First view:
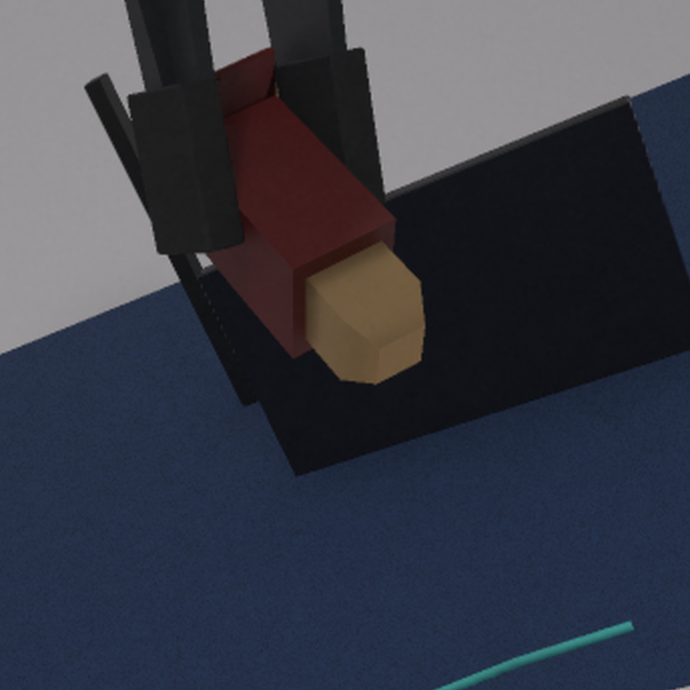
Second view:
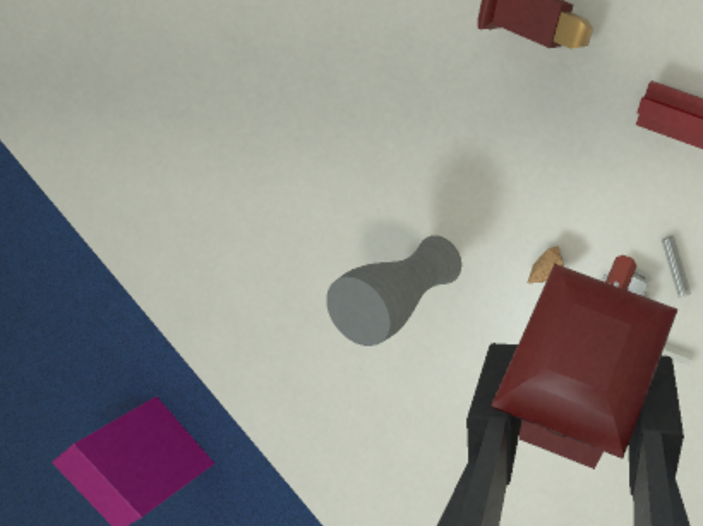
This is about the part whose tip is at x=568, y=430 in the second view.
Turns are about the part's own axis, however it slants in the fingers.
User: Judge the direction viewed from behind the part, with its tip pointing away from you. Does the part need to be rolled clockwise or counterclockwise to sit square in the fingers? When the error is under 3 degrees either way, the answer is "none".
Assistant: counterclockwise
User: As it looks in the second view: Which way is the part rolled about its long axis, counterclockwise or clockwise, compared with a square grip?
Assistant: clockwise
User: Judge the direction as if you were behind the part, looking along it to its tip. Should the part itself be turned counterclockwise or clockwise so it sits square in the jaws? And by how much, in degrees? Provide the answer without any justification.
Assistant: counterclockwise, 16.7 degrees
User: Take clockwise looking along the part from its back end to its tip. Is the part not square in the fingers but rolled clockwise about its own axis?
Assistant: yes
